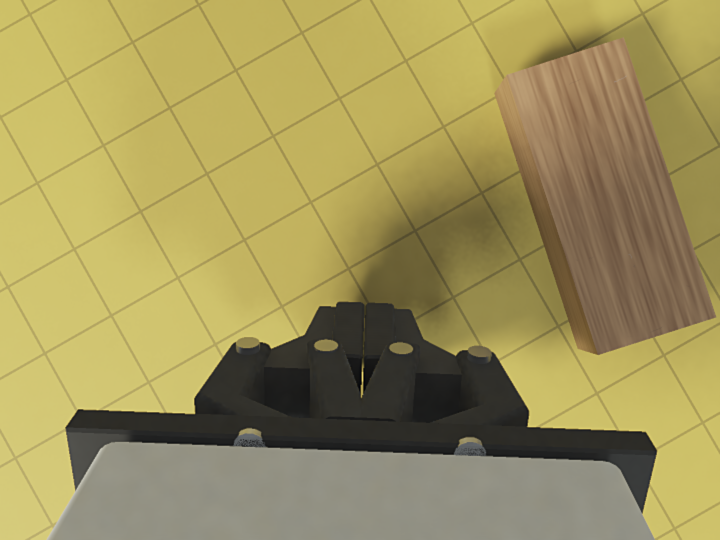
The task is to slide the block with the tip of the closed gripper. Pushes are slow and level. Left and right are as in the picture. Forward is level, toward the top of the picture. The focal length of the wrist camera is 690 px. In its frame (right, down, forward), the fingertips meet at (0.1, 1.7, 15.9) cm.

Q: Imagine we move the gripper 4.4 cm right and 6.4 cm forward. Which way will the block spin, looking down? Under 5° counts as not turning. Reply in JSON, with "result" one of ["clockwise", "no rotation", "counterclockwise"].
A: {"result": "clockwise"}
